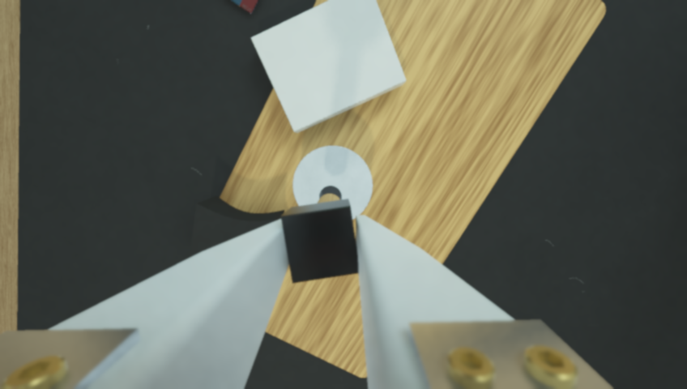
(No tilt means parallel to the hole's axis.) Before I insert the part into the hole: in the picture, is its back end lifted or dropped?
Lifted
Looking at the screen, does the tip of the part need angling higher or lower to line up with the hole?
Higher
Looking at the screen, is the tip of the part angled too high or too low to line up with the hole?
Too low
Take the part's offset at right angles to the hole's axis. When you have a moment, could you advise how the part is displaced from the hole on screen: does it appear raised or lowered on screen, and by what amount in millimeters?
Lowered, 1.7 mm
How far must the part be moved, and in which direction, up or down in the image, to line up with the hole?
1.7 mm up
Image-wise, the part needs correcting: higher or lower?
Higher
